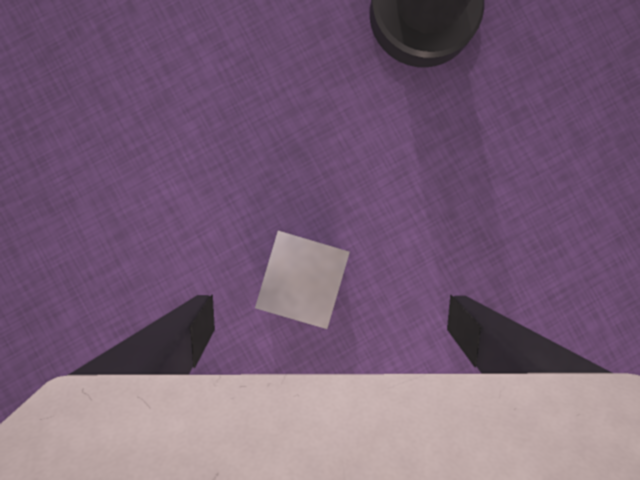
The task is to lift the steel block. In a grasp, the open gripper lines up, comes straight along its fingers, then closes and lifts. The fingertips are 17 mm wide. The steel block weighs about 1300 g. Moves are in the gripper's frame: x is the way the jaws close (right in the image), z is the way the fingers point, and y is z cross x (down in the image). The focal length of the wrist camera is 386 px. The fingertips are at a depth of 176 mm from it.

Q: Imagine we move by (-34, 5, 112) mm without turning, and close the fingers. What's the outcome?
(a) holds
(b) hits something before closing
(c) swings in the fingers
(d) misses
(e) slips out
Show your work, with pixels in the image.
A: Open fingertips: (205, 254) and (350, 254)
Their height above the table: 32 mm
Way in: clear.
The fingers overlap it by 37 mm from their tips.
Width at the pads: 48 mm
Once gripped, the pads press on it head-on.
Weight: about 1300 g
Center of mass: (303, 276)
The pads can hold that.
Answer: a
